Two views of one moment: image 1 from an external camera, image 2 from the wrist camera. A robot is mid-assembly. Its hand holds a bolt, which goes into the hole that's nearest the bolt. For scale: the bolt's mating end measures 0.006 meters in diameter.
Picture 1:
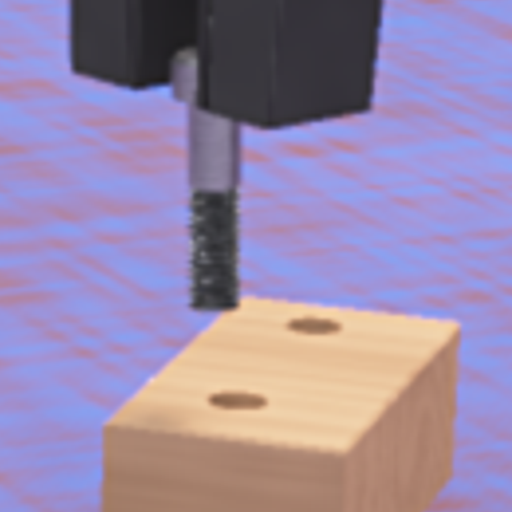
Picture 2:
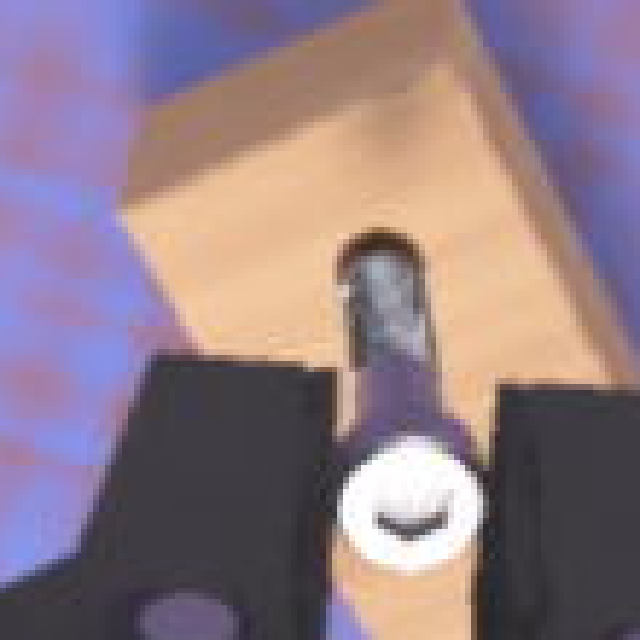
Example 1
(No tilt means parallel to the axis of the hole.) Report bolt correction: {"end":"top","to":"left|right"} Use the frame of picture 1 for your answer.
{"end":"top","to":"right"}

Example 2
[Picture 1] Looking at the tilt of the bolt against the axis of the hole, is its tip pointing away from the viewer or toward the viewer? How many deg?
toward, 3.1 deg

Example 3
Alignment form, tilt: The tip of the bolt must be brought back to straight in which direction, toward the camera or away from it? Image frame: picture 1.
The tip must be brought back 3.1° away from the camera.

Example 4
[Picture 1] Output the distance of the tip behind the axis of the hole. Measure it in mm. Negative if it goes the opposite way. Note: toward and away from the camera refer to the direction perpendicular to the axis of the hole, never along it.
-2.7

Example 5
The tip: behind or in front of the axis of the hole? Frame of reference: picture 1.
in front
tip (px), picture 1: (214, 308)
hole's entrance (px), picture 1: (238, 401)
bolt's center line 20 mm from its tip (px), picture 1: (214, 127)
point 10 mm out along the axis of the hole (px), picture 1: (241, 314)
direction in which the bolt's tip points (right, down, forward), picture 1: [0.00, 0.97, 0.25]
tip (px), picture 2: (384, 290)
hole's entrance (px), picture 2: (380, 269)
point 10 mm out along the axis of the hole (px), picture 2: (379, 332)
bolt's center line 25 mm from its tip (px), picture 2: (408, 482)
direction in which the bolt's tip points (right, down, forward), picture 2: [-0.07, -0.52, 0.85]
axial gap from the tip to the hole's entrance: 11.3 mm
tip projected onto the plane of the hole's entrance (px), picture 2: (386, 220)
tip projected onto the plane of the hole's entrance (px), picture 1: (210, 407)

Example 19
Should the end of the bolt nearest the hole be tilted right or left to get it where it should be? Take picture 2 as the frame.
right

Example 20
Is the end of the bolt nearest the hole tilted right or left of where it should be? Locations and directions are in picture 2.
left
